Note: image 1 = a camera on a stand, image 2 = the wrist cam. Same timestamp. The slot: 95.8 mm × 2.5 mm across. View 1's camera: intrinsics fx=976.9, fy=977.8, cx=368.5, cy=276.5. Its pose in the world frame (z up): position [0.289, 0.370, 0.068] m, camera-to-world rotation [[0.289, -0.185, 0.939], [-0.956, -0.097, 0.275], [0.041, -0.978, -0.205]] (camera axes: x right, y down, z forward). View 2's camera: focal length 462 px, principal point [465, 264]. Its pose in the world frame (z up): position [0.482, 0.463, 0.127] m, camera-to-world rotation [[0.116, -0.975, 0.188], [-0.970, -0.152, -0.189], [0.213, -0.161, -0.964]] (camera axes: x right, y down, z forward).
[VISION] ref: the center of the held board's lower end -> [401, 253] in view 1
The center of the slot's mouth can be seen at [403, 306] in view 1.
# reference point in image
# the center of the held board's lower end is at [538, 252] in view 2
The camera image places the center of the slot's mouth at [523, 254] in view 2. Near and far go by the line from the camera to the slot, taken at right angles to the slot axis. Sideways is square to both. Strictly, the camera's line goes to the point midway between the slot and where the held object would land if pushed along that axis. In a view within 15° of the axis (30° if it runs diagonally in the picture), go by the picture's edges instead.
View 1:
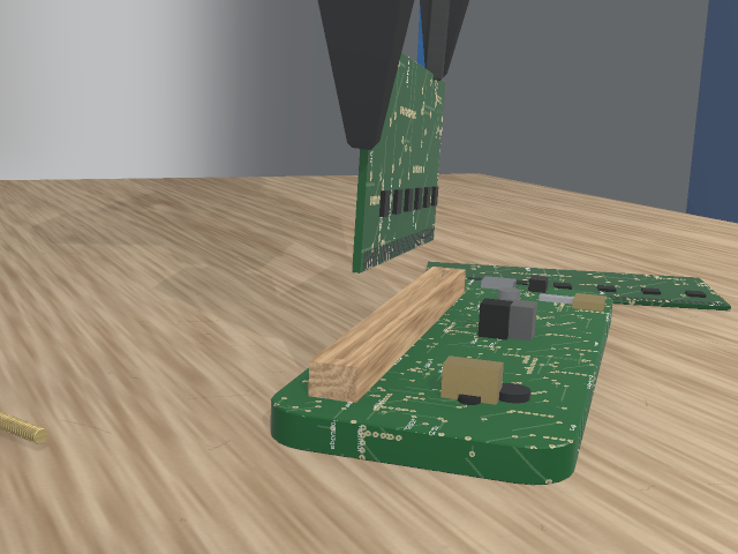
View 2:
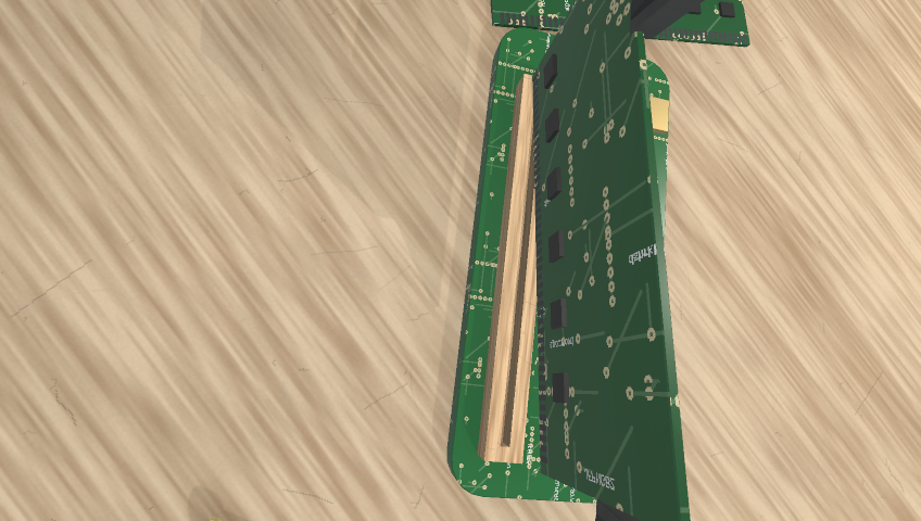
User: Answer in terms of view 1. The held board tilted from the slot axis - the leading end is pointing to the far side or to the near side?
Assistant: Near side
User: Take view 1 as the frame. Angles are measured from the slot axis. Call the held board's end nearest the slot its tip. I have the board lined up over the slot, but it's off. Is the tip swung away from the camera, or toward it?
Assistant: Toward the camera.
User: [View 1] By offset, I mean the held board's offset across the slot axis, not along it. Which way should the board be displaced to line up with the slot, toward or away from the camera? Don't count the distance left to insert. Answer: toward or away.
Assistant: away
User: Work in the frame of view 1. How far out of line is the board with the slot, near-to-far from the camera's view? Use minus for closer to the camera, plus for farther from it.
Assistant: -1.8 mm
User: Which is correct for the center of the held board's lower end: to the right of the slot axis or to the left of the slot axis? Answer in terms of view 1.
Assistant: Left
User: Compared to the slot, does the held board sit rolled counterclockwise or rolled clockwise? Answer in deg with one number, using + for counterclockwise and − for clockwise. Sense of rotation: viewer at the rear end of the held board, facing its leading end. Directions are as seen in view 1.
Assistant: +4
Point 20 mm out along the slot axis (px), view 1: [407, 223]
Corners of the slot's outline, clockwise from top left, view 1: [336, 356], [440, 270], [449, 271], [348, 357]
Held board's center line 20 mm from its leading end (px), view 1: [407, 167]
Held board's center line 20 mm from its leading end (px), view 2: [577, 223]
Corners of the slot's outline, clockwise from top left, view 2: [534, 93], [542, 95], [510, 440], [500, 439]
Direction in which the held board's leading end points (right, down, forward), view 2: [-0.22, 0.25, 0.94]
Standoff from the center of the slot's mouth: 13.1 mm
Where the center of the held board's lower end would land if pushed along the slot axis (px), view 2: [520, 261]
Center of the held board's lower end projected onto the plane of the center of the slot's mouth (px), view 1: [398, 307]
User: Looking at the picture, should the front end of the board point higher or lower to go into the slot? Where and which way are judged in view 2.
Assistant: higher
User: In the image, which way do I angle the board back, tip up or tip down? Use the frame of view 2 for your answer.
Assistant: Tip up
